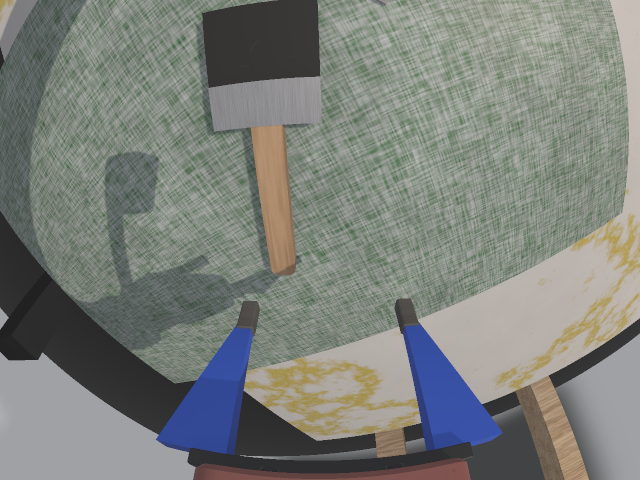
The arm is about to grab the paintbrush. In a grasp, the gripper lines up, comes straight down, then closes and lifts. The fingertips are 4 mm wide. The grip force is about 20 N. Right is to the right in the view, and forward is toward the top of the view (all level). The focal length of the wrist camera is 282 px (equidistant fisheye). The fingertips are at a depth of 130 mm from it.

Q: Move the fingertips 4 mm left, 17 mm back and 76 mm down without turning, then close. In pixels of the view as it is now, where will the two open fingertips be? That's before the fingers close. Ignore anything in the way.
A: [274, 242] and [364, 241]

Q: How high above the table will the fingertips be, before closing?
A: 3 mm

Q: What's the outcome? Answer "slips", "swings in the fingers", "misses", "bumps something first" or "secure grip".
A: bumps something first
